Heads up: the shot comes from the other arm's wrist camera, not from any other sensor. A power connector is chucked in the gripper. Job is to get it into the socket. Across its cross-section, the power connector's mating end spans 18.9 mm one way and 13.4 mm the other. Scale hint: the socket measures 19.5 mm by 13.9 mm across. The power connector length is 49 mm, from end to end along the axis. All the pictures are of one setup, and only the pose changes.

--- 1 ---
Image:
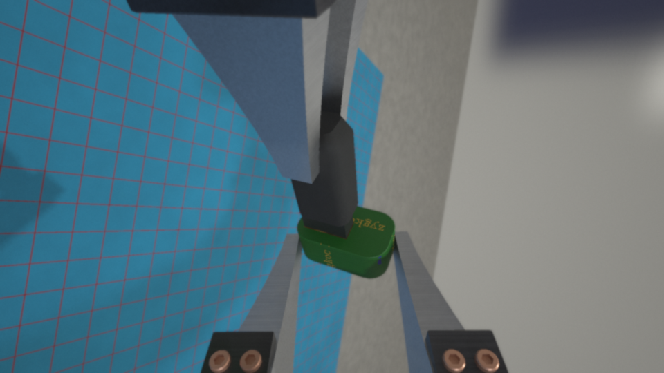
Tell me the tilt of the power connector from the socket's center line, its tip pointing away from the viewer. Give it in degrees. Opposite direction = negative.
0
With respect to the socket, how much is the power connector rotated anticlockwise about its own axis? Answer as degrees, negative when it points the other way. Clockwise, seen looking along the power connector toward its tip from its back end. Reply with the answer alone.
0
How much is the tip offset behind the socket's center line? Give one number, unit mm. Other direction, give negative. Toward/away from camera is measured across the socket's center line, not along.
0
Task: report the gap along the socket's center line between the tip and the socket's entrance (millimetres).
0

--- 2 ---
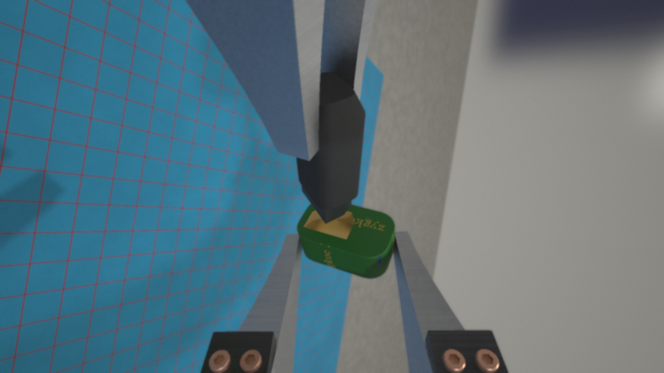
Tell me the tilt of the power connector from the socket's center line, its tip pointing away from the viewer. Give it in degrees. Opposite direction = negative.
4
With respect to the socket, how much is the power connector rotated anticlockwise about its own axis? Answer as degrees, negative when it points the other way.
-36
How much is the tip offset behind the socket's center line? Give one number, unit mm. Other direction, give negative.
0
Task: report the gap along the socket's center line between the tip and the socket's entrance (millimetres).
13

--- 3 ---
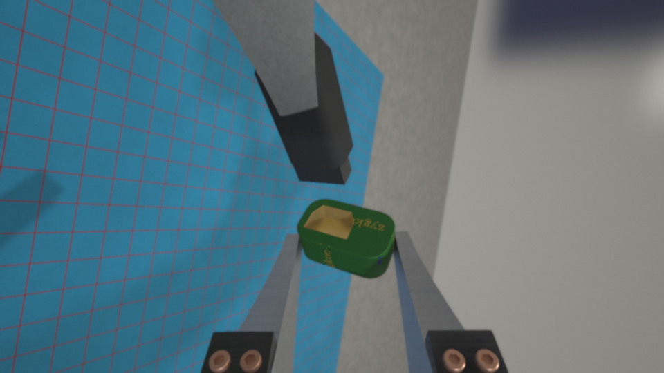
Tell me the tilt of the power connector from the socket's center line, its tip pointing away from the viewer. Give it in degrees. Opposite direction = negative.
-4
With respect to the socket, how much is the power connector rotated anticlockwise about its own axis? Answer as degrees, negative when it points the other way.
3
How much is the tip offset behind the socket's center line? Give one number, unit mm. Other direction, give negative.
6
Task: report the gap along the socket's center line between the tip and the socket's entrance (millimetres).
22

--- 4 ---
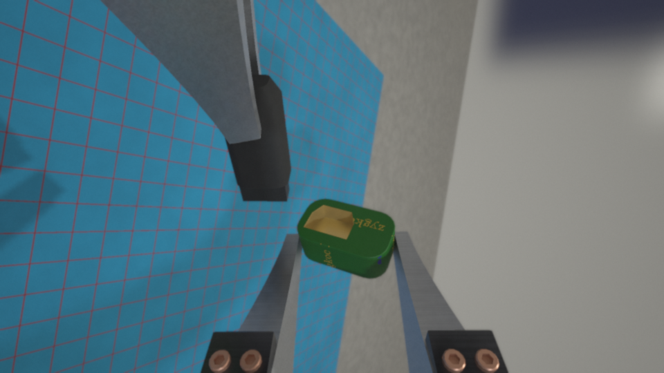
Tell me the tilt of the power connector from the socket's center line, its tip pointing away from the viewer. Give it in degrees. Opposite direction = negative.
-5
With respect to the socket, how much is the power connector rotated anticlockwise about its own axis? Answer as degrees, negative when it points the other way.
22
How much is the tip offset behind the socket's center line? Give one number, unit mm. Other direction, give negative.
19
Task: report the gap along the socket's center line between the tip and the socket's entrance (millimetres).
7

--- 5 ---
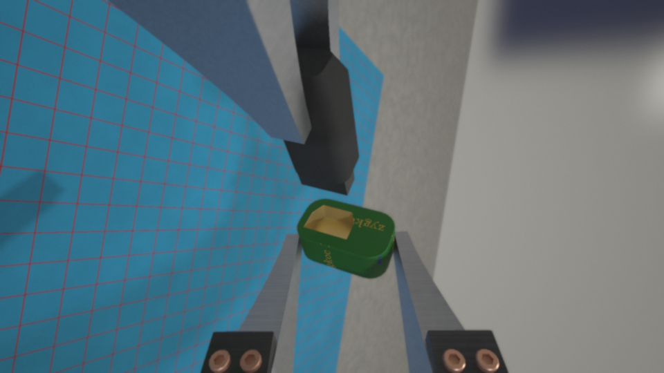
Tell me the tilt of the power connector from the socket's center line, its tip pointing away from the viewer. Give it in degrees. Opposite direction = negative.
8
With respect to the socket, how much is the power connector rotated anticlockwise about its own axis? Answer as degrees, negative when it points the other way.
0
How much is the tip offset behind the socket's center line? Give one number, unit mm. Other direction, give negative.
4
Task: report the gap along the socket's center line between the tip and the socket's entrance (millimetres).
21

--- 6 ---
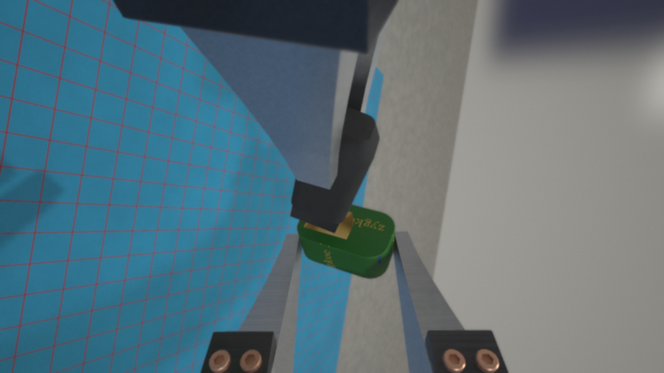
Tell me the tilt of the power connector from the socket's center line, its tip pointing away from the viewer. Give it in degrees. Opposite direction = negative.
11
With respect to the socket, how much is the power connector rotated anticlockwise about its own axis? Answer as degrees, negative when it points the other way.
7
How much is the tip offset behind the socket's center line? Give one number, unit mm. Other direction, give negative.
0
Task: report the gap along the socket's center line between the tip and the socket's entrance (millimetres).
7

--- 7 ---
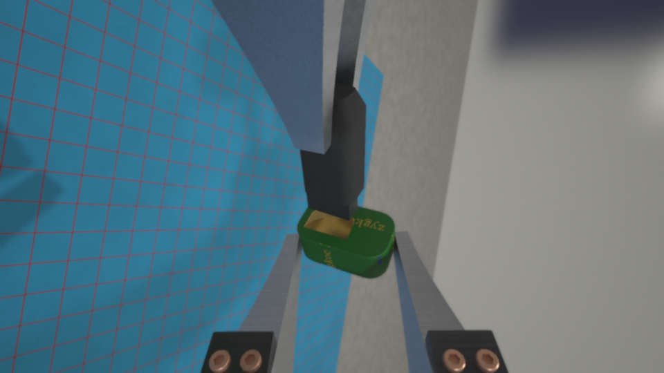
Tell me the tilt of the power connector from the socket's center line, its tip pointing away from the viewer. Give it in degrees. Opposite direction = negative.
-6
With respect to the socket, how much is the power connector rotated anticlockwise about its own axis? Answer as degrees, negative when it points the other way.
-3
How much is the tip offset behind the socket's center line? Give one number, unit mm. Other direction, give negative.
4
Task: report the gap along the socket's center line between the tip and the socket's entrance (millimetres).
5

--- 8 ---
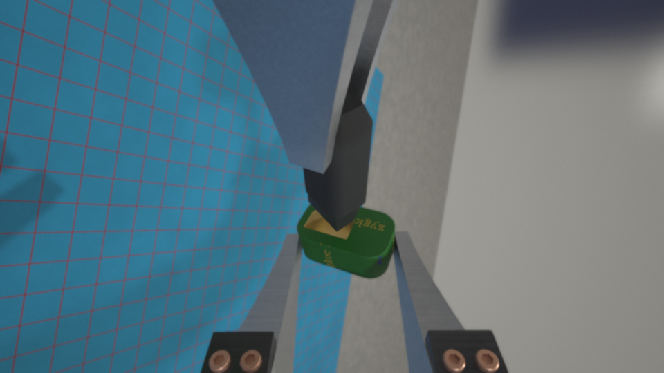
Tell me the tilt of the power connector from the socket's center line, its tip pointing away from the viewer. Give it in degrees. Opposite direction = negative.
2
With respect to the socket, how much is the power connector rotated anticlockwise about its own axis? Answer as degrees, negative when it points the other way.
-30
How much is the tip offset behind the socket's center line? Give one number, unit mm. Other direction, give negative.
-1
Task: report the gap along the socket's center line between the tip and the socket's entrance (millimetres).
9
